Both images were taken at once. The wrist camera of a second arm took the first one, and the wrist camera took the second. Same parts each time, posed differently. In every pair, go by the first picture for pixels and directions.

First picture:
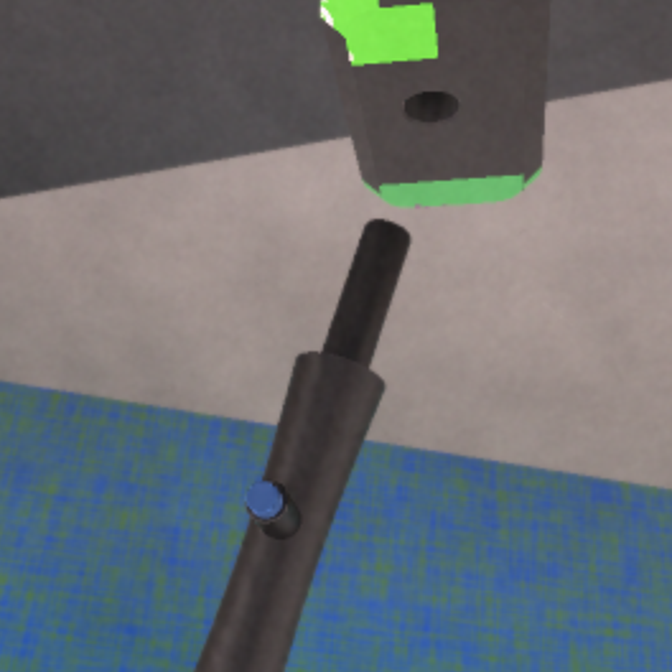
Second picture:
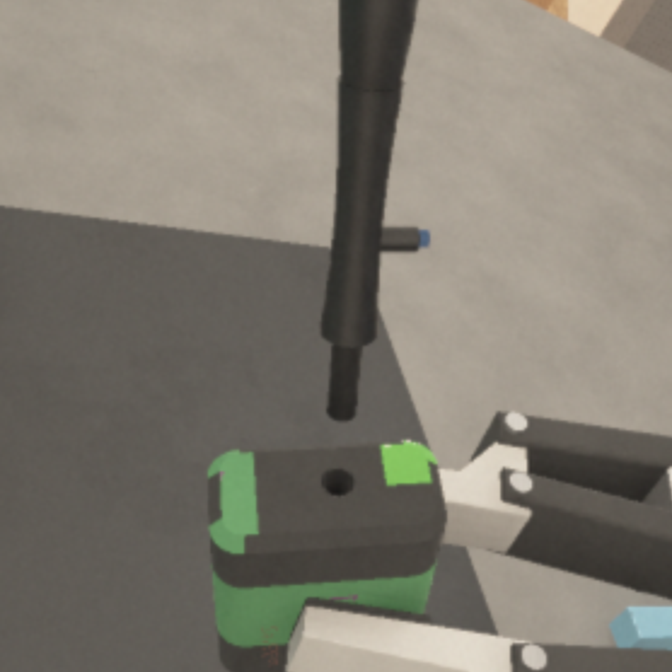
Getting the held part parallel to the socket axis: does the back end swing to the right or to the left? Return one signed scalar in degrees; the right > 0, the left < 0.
18
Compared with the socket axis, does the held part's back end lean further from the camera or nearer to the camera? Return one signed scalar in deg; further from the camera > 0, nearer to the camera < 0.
-2
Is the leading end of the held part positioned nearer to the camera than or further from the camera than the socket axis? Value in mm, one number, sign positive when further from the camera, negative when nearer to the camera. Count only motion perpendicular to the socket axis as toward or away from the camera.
0
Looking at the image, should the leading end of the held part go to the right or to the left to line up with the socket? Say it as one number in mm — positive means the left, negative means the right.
-4
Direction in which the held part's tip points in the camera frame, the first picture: [0.30, -0.93, 0.22]

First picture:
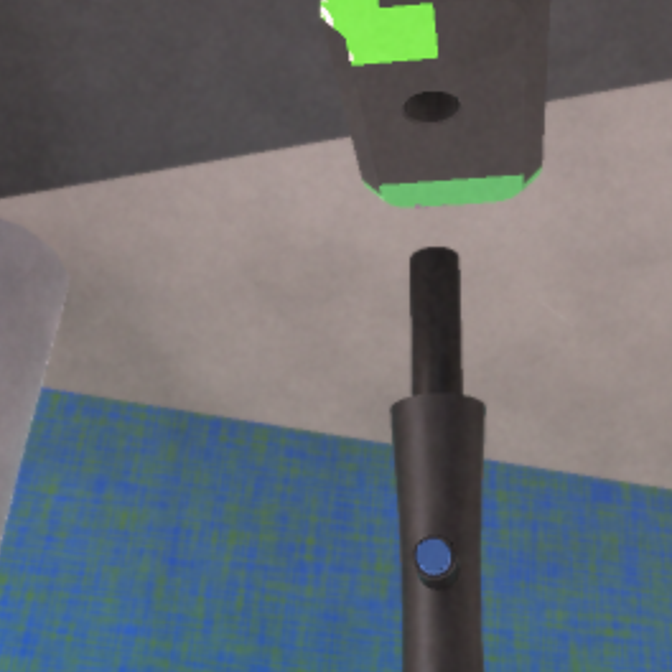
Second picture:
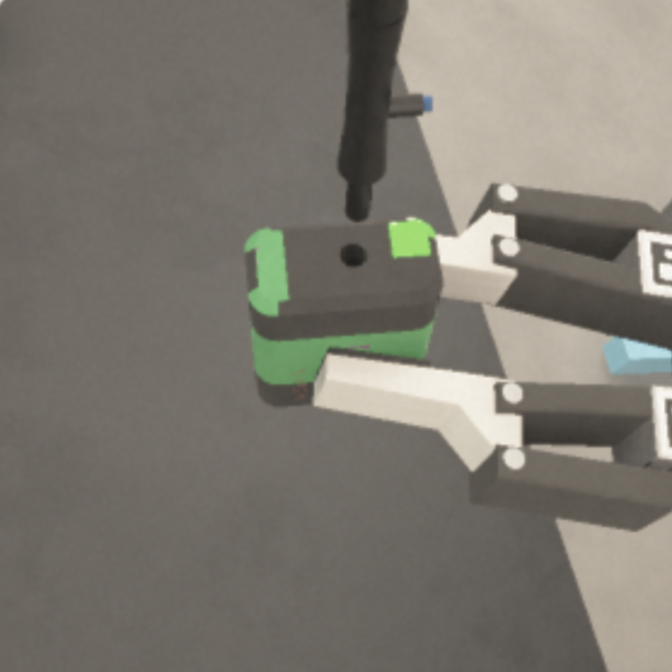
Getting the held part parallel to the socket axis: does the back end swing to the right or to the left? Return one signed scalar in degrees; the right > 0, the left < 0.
0
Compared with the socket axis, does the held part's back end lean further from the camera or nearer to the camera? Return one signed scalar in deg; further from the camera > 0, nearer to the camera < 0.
0
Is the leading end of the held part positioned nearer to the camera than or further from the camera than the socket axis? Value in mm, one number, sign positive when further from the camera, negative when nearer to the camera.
0
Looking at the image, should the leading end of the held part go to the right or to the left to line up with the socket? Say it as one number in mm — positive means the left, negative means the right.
0
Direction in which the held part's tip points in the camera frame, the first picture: [0.00, -0.97, 0.23]

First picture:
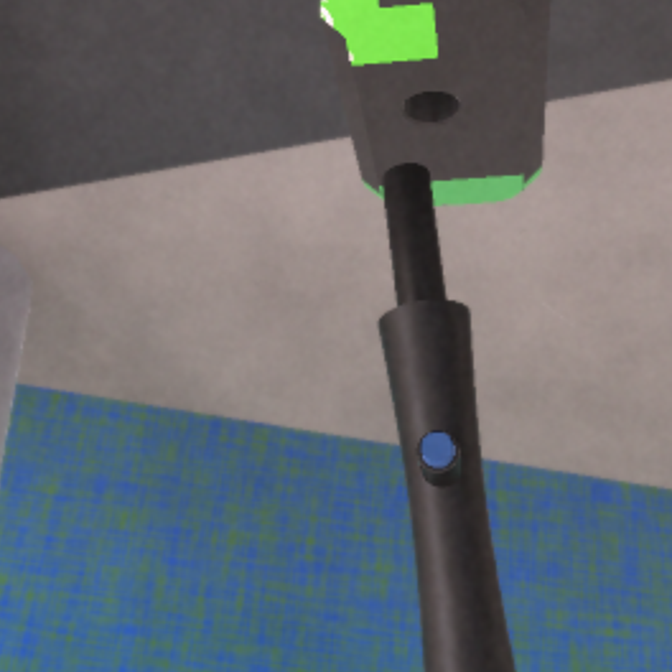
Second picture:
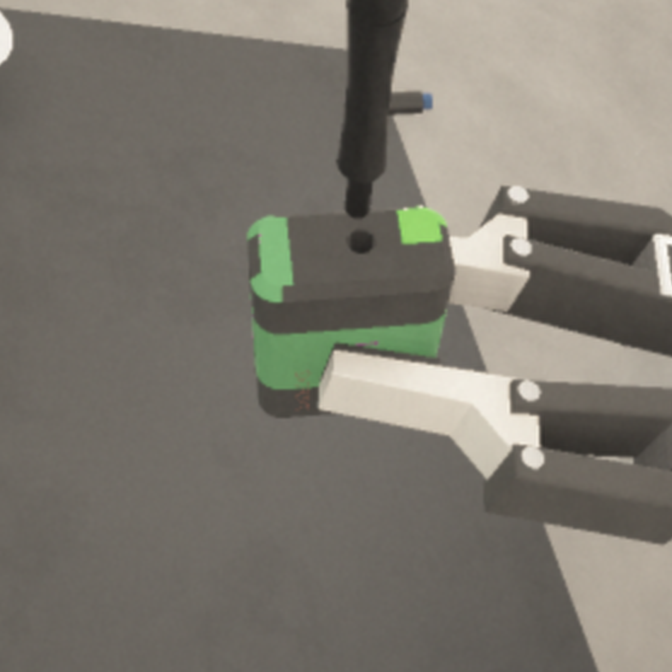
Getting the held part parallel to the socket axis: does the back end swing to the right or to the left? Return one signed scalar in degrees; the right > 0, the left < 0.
-6
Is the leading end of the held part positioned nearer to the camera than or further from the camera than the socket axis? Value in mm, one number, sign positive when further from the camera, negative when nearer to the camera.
1
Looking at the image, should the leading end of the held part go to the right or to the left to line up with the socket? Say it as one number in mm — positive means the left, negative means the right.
-3
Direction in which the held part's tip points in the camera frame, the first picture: [-0.10, -0.97, 0.23]

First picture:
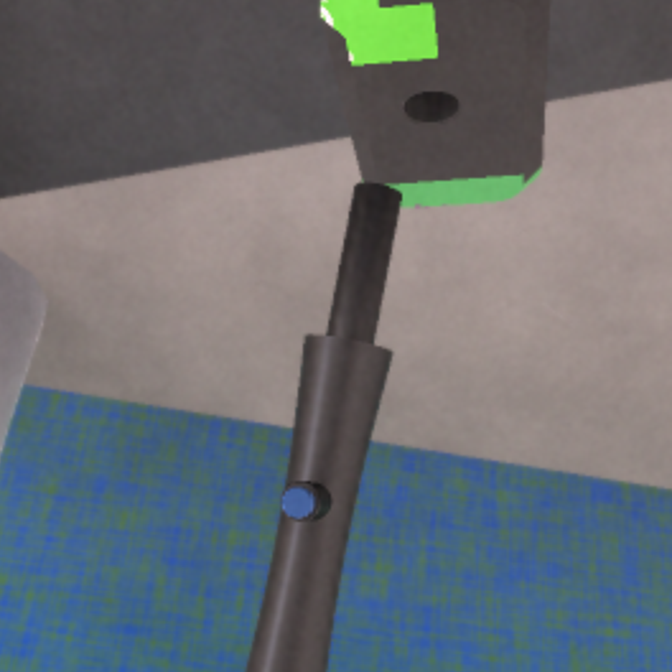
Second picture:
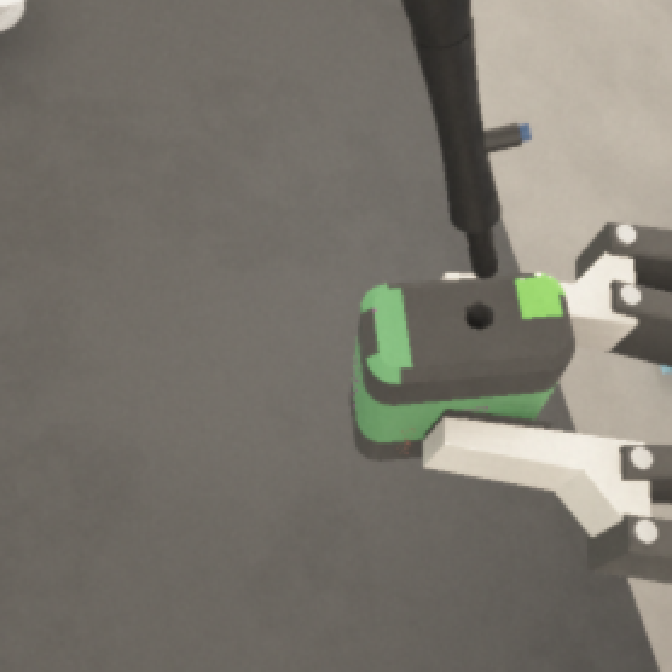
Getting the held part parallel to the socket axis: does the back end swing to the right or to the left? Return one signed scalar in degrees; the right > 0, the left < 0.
12
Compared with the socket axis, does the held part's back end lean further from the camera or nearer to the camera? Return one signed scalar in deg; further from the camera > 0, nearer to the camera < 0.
15
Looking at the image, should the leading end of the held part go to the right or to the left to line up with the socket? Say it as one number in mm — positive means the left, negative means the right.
-5
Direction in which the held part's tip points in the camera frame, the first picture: [0.19, -0.98, -0.04]

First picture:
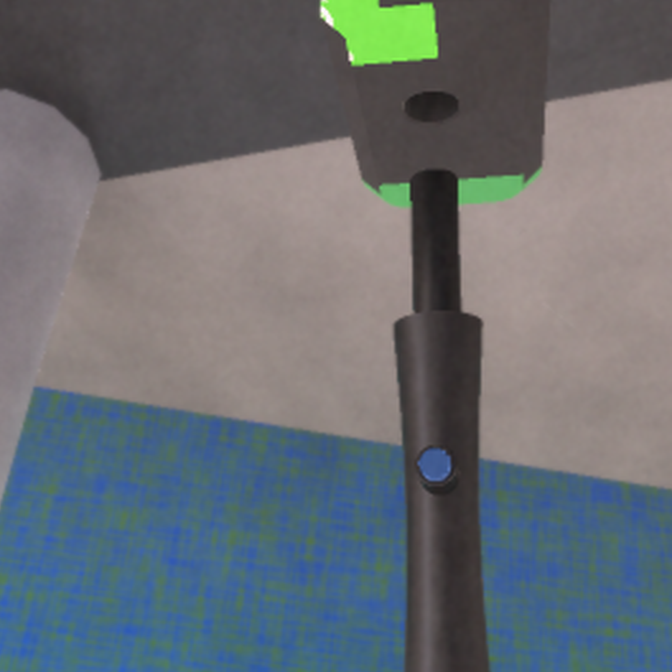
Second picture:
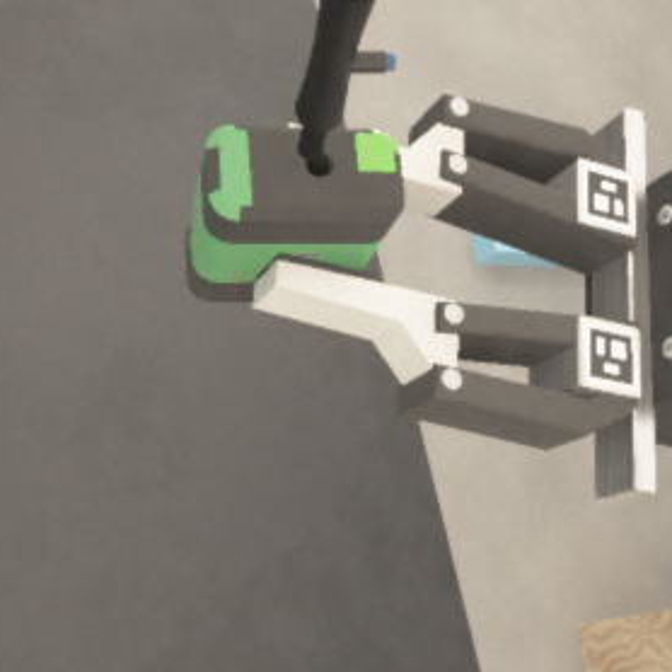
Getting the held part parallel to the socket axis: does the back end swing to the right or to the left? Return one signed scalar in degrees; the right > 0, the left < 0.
0
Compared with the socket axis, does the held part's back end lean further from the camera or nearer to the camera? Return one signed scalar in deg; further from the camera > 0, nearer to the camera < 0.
5
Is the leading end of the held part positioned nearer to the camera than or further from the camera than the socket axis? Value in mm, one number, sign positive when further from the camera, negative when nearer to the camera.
3
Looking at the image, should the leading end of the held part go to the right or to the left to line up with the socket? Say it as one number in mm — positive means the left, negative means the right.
0
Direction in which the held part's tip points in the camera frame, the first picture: [-0.01, -0.99, 0.14]

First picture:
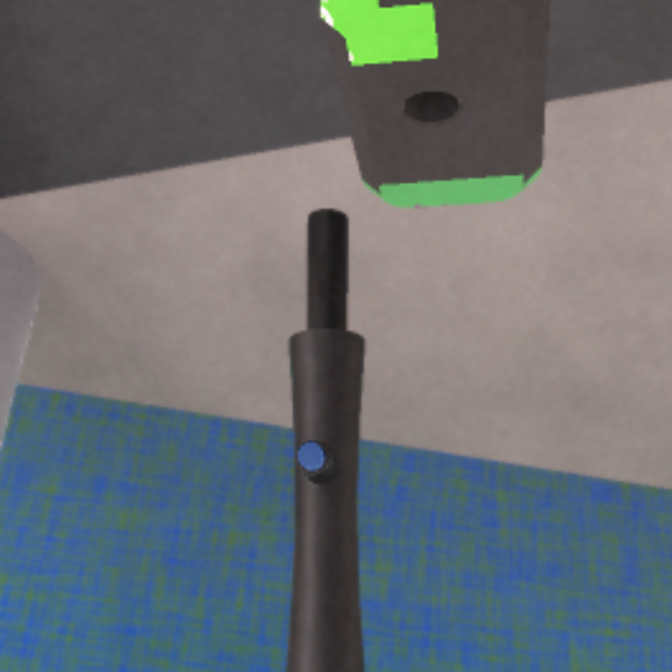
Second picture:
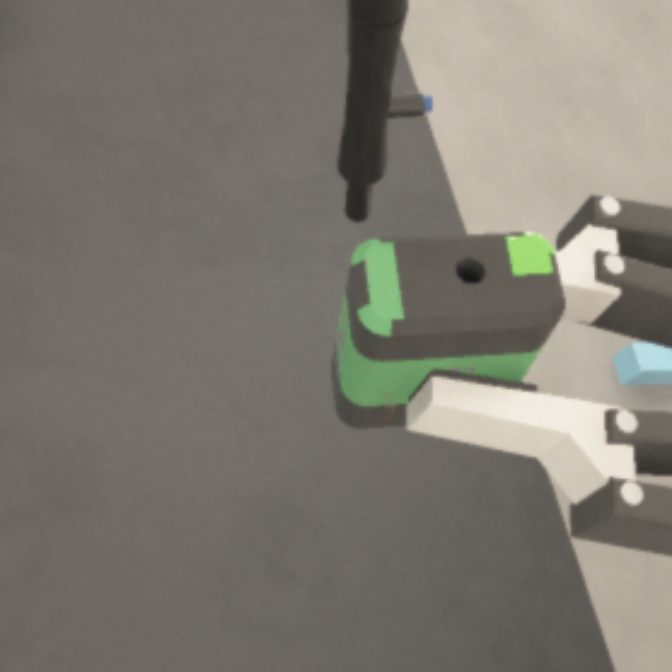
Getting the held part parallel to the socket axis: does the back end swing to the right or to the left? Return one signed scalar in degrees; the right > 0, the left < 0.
0
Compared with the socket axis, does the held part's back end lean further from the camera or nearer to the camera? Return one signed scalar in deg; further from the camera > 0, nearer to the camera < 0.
3
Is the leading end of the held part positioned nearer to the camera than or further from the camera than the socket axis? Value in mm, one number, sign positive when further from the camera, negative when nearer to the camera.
21
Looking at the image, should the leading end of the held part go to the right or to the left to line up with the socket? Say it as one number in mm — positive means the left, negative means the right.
-11
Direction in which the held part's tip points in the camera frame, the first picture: [0.00, -0.98, 0.17]
